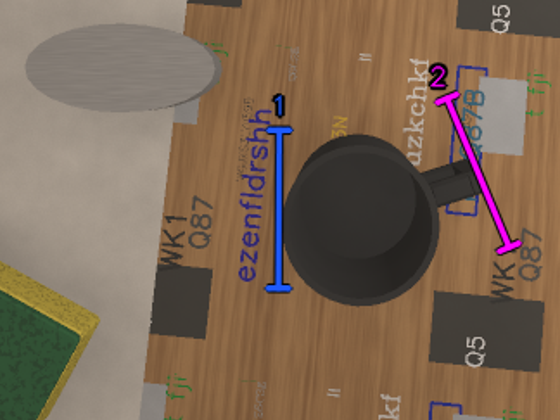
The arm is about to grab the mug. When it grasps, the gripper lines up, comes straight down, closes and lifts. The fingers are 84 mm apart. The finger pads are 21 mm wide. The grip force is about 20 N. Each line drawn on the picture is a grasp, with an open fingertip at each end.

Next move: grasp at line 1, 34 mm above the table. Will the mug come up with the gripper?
No.
